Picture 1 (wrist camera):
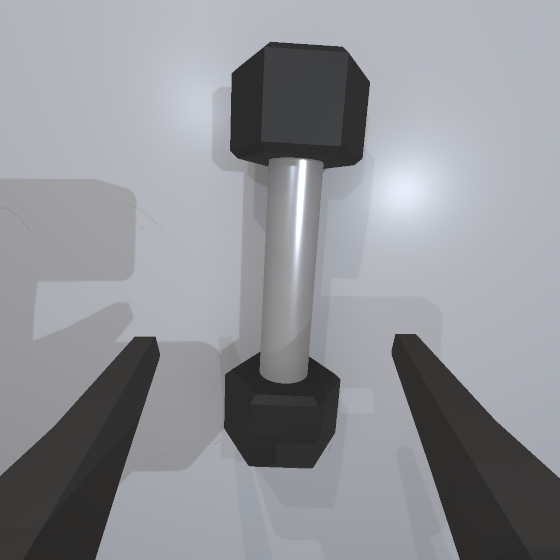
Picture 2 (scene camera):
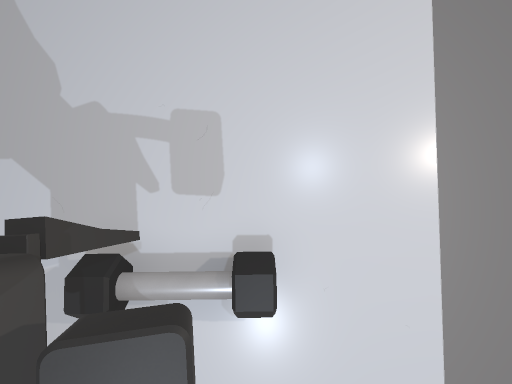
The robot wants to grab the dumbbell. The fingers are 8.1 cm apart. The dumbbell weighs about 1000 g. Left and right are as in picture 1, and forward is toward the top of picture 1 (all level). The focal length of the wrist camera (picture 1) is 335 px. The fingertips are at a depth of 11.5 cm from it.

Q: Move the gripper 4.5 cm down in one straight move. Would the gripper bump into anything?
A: No

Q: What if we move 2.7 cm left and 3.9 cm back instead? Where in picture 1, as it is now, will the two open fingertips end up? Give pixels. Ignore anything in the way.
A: (92, 446) and (313, 443)

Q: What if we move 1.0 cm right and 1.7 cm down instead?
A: (198, 327) and (404, 325)

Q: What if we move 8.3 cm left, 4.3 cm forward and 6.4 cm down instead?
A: (28, 214) and (191, 214)

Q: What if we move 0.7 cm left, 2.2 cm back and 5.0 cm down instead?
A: (180, 346) and (341, 344)

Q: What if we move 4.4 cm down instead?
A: (189, 307) and (361, 306)

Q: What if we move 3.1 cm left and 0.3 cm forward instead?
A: (65, 336) and (304, 334)

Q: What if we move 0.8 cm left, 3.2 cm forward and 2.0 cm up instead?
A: (91, 263) and (395, 261)

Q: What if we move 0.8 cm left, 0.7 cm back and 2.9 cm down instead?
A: (164, 334) and (350, 332)
